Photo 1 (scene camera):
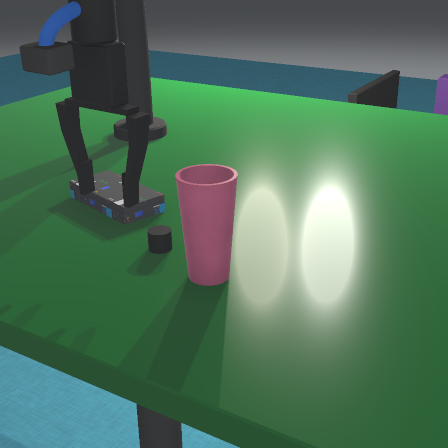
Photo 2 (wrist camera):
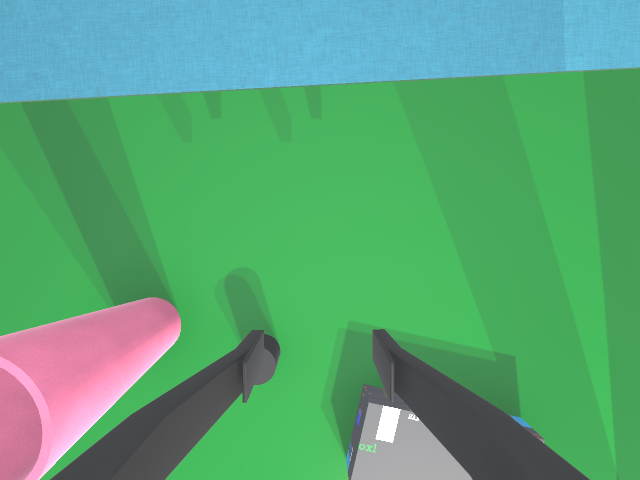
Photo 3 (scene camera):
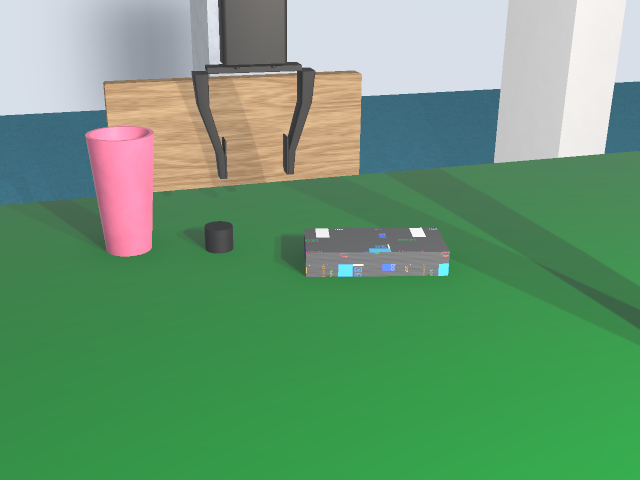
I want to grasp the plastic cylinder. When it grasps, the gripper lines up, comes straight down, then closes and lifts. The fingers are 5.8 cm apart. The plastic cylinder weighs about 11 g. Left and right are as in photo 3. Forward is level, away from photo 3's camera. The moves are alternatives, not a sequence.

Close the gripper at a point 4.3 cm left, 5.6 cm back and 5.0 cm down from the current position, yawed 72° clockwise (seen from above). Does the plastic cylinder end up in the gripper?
No.

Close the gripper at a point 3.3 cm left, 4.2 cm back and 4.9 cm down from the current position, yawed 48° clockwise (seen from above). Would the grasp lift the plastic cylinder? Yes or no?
Yes

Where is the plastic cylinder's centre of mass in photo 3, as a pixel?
(218, 237)

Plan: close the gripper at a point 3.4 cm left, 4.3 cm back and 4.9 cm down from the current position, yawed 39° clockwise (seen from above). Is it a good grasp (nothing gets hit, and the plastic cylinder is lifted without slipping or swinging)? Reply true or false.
true

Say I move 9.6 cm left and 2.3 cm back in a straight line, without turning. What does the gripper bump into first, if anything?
The cup

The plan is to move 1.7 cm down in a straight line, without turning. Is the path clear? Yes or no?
Yes

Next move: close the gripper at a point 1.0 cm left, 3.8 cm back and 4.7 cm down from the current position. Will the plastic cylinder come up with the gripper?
No.

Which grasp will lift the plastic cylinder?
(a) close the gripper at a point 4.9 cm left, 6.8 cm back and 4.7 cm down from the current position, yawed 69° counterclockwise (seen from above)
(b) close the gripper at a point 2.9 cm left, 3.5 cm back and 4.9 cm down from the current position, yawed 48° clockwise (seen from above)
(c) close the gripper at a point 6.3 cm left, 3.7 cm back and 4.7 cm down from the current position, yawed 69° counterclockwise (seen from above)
(b)

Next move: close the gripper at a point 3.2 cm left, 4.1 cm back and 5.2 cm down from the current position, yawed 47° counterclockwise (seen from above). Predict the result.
It's held firmly, and lifts cleanly.

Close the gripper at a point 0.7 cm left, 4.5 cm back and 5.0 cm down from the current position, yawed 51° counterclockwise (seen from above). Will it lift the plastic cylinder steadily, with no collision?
No.
